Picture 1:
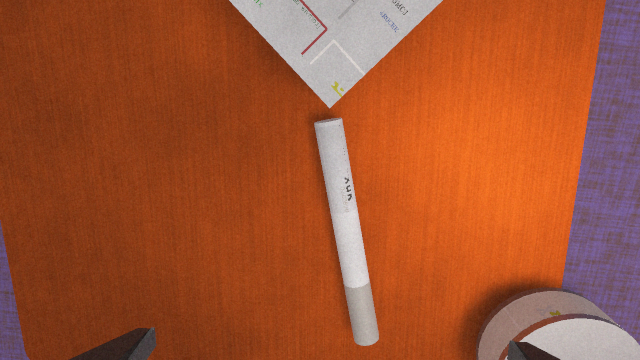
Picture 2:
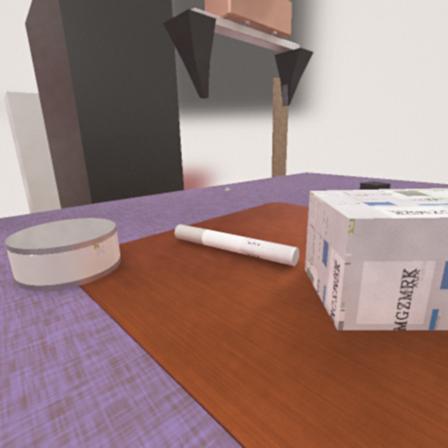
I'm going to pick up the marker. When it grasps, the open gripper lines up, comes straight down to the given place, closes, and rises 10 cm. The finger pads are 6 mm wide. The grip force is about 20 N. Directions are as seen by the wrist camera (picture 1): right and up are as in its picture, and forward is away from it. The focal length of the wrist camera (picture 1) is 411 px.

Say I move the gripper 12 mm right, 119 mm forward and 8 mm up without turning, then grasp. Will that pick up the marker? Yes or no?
No

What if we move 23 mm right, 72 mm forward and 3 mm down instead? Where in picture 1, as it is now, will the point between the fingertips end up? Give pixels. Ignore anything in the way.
(375, 286)

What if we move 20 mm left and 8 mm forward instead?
(261, 332)

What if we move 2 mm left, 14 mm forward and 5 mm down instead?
(322, 341)
